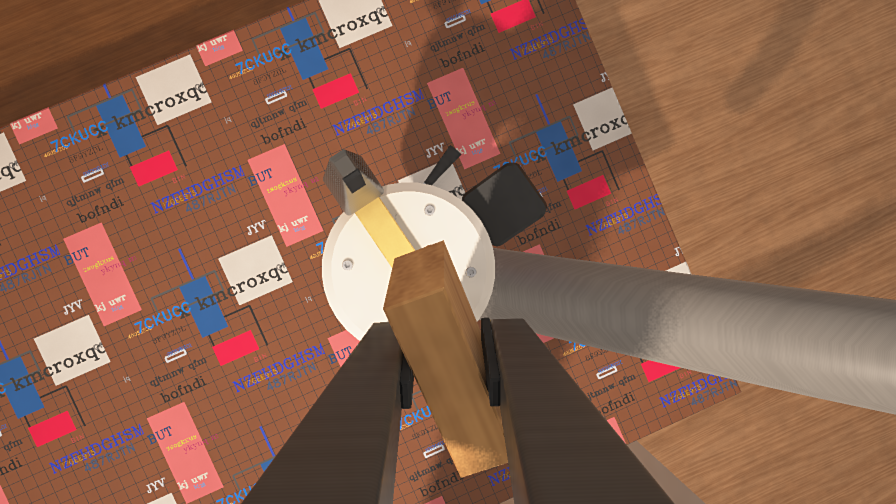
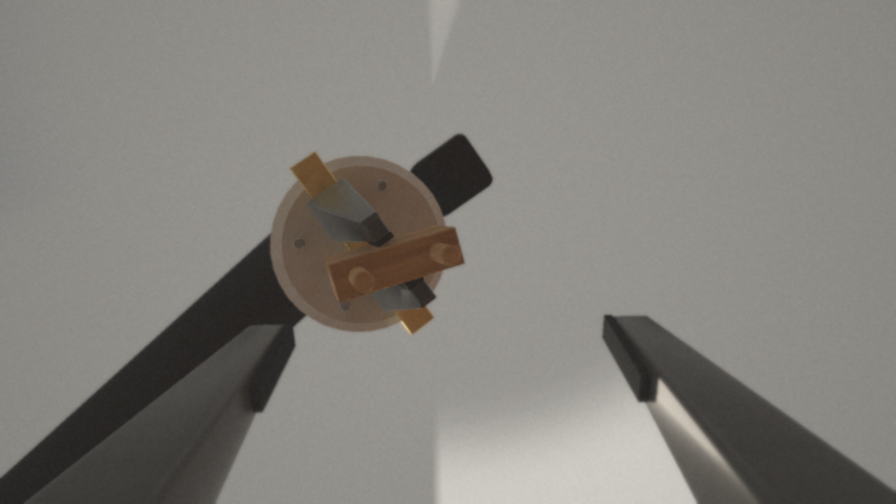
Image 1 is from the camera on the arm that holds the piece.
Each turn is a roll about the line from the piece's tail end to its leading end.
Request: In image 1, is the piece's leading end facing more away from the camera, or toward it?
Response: Away
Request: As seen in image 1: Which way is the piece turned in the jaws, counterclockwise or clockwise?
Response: Counterclockwise
